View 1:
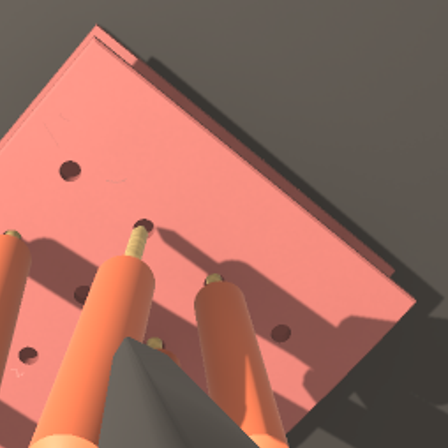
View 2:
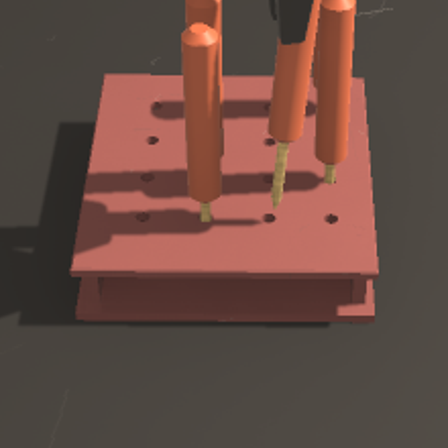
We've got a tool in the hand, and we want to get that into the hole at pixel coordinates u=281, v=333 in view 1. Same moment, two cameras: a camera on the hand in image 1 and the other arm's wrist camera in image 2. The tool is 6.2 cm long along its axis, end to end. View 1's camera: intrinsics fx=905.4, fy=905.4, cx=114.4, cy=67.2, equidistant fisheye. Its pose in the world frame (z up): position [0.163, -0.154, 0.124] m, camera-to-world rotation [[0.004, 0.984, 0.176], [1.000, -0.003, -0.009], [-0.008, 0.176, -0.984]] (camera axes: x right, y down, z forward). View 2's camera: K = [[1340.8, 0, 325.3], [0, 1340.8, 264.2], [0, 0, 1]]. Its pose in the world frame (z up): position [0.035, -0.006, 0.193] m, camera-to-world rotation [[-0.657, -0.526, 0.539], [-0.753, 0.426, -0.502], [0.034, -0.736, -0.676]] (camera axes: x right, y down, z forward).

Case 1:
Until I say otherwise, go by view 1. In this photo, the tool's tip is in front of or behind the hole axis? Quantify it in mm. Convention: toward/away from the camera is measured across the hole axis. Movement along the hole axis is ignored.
in front, 24 mm
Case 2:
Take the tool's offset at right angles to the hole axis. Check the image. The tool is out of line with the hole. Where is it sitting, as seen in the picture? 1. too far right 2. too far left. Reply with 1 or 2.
2
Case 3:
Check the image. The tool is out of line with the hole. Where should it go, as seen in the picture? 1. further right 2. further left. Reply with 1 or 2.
1
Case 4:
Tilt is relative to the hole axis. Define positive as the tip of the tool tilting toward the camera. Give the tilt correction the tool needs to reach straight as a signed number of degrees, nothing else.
2
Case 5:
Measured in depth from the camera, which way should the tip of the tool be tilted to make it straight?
Toward the camera
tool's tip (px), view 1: [142, 226]
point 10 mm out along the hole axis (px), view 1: [291, 364]
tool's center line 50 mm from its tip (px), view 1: [87, 407]
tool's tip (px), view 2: [274, 209]
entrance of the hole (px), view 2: [142, 216]
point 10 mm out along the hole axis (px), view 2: [140, 181]
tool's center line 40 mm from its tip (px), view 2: [295, 50]
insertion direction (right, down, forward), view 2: [-0.03, 0.74, 0.68]
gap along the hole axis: 3 mm
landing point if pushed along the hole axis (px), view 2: [274, 221]
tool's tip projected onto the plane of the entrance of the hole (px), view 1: [141, 218]
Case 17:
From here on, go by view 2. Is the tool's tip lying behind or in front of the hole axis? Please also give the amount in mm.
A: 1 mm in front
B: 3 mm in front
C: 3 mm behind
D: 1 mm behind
B
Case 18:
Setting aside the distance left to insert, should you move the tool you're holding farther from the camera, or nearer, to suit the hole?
Farther
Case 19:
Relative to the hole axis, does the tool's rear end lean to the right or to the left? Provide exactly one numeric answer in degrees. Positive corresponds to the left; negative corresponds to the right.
-6
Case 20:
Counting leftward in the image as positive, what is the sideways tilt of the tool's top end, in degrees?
-6°
